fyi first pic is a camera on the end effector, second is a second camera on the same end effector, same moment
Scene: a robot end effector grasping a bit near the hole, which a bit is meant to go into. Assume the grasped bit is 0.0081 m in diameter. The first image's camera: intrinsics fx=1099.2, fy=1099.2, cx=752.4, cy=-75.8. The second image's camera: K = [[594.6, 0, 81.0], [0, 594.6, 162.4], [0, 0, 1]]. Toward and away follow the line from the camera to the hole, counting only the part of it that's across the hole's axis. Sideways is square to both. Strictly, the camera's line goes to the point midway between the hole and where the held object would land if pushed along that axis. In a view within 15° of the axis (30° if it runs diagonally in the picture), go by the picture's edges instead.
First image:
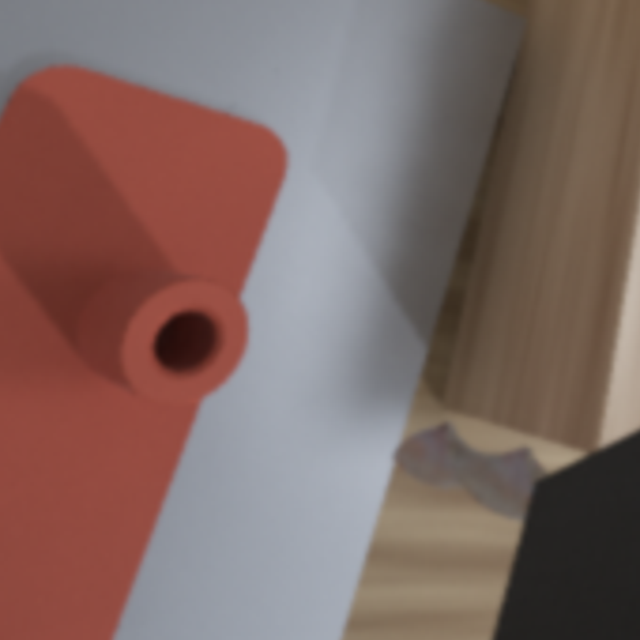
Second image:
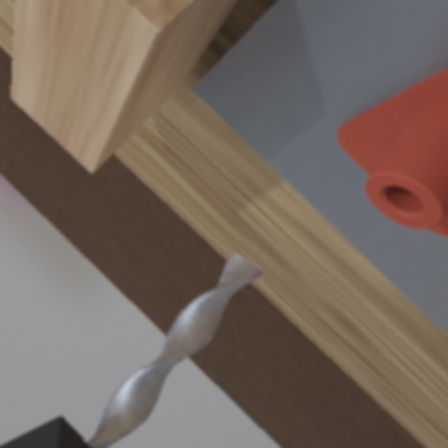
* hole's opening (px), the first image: (187, 341)
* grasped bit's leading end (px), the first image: (419, 445)
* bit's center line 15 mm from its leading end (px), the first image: (470, 464)
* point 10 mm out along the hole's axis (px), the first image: (207, 347)
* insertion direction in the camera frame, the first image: [-0.67, 0.17, 0.72]
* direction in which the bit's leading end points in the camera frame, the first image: [-0.67, 0.17, 0.72]
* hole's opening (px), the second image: (401, 202)
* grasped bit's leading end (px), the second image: (247, 263)
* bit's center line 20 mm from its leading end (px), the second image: (191, 331)
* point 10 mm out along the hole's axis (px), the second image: (381, 229)
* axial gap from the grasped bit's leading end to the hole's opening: 43.8 mm
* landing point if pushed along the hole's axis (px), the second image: (353, 134)
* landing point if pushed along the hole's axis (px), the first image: (301, 401)

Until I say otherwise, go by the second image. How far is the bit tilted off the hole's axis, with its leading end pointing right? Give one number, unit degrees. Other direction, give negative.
0

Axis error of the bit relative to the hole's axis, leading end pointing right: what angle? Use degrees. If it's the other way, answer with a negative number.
0

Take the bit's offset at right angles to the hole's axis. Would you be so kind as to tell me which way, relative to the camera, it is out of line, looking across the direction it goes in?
Toward the camera

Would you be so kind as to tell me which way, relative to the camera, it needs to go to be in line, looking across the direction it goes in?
Away from the camera

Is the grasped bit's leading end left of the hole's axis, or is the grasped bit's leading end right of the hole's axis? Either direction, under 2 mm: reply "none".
left

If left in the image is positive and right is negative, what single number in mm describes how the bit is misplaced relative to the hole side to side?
+18.4 mm
